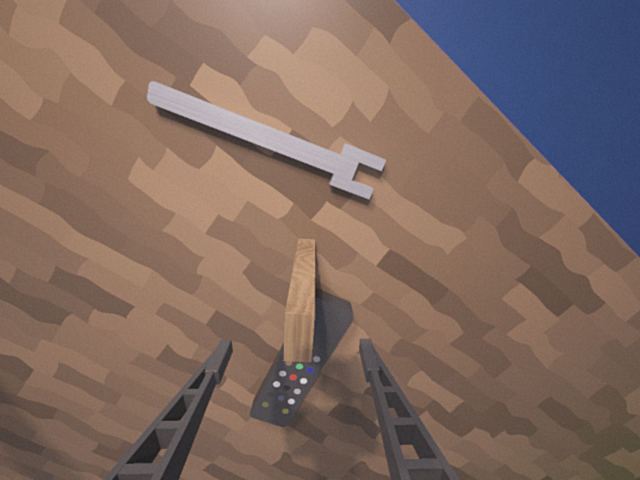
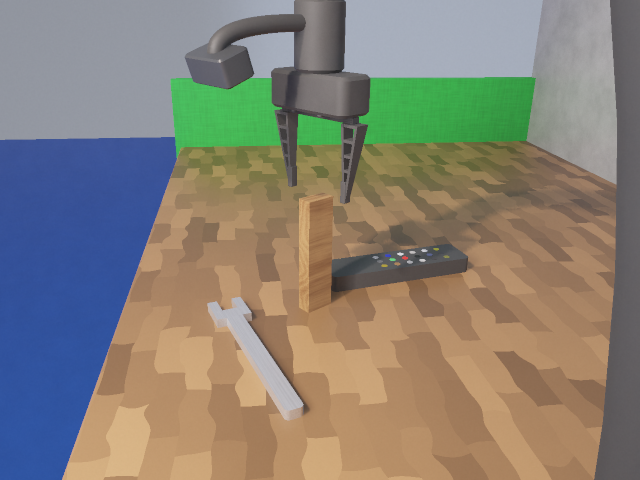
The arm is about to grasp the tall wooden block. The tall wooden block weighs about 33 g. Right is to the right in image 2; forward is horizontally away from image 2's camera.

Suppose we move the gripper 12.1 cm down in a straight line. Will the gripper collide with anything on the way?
Yes
